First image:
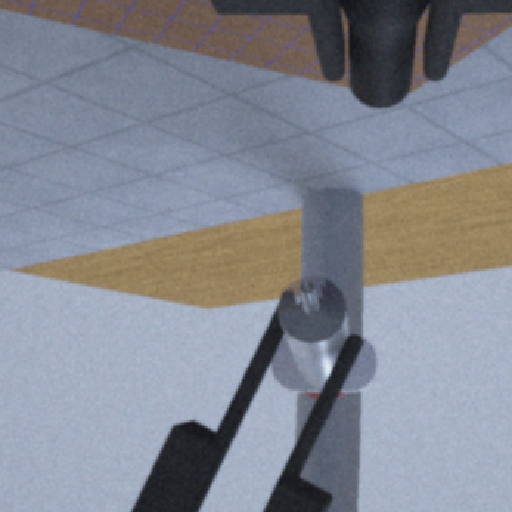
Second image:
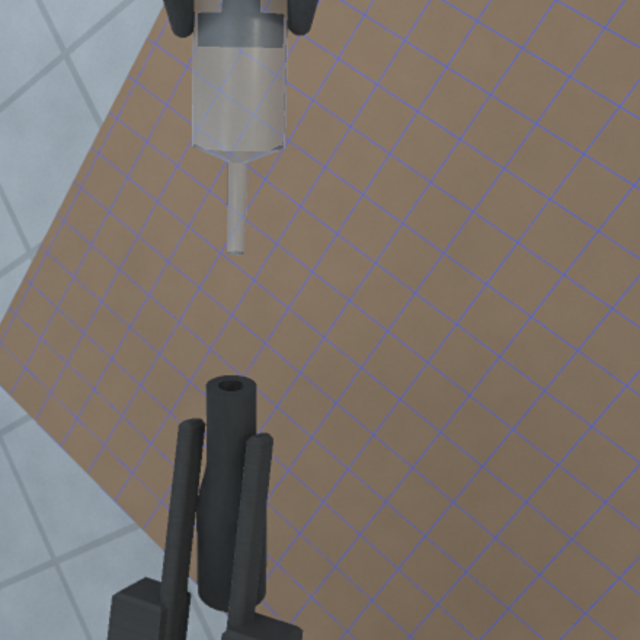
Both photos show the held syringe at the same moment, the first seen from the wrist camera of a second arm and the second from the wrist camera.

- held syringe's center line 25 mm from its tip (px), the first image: (313, 313)
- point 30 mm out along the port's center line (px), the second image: (231, 268)
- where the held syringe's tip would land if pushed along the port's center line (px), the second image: (236, 453)
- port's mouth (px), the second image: (231, 385)
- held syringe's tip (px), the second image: (236, 253)
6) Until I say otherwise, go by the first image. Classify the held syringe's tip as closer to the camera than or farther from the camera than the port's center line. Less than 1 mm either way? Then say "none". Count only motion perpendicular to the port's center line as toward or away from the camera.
closer
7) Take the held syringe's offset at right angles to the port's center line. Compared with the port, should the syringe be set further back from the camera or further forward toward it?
Further back
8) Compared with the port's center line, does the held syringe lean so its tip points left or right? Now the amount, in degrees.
0°
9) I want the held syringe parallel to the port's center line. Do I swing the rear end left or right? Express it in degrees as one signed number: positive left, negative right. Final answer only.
0
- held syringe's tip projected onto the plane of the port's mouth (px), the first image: (294, 213)
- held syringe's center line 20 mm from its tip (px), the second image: (238, 151)
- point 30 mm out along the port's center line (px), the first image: (377, 151)
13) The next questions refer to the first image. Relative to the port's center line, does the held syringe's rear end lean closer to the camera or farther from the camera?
farther
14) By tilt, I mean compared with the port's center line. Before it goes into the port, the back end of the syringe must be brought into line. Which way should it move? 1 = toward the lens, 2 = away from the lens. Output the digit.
1
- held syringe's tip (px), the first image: (307, 287)
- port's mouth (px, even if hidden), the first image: (380, 80)
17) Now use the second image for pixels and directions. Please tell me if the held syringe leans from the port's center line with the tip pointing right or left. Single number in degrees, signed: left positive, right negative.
1
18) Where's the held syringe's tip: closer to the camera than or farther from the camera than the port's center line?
closer
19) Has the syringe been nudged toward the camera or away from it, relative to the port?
Toward it
